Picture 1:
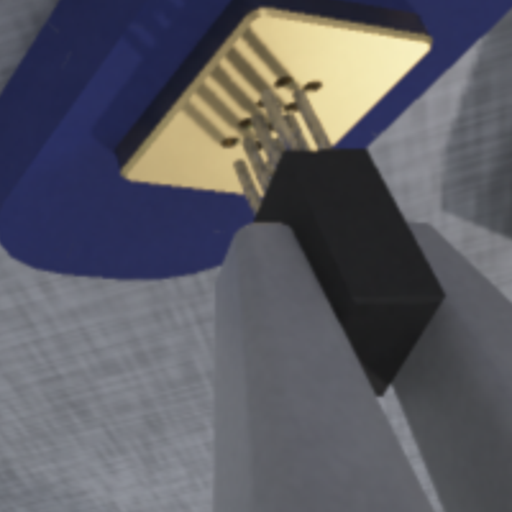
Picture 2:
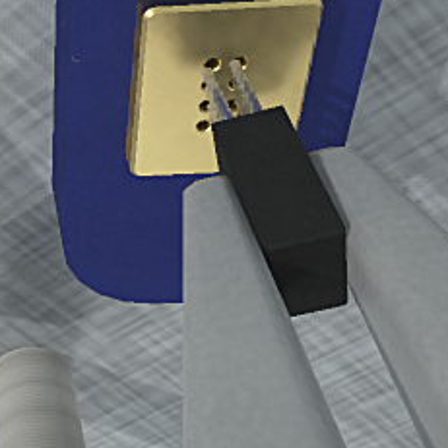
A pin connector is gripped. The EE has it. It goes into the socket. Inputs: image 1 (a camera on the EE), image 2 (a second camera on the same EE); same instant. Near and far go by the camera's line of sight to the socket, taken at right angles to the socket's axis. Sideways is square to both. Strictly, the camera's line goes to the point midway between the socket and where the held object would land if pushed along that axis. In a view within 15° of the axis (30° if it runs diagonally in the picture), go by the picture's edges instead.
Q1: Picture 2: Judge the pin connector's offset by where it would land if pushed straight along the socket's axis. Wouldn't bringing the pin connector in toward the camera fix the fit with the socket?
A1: No
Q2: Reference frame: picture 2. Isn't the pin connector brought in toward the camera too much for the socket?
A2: Yes
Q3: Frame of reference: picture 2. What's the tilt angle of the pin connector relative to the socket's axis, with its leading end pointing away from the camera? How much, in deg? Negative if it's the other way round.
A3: -8
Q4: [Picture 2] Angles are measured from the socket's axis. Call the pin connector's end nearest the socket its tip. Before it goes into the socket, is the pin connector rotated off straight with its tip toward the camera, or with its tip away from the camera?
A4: It's rotated with its tip toward the camera.
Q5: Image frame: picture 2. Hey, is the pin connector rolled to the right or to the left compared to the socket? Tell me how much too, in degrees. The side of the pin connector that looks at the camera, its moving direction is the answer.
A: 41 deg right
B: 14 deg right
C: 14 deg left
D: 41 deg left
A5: C
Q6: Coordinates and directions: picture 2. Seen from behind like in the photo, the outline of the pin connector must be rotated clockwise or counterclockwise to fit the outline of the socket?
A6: clockwise
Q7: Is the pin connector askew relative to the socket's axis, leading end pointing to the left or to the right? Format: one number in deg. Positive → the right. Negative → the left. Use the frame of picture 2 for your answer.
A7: -1
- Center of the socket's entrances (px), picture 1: (270, 115)
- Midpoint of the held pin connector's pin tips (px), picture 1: (267, 129)
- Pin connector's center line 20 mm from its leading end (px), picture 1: (368, 347)
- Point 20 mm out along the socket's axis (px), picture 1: (367, 351)
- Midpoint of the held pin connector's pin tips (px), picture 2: (224, 94)
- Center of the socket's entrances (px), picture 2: (221, 95)
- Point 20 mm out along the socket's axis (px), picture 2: (290, 256)
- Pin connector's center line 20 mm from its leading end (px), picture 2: (306, 274)
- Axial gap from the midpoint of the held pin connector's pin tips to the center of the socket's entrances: 1 mm
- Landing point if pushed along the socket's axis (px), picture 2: (222, 89)
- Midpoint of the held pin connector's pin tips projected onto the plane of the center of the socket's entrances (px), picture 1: (264, 121)
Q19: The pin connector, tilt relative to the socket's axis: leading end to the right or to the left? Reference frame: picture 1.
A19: Left
